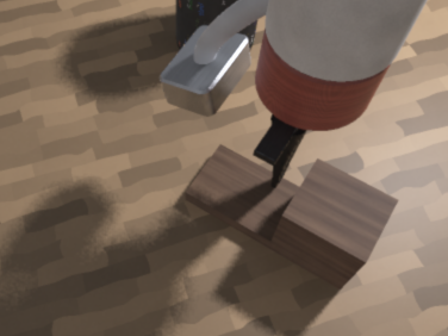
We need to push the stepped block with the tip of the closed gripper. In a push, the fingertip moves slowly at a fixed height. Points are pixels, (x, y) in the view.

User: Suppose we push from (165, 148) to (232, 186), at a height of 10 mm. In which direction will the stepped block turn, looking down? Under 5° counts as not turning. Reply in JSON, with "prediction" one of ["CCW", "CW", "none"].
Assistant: {"prediction": "none"}
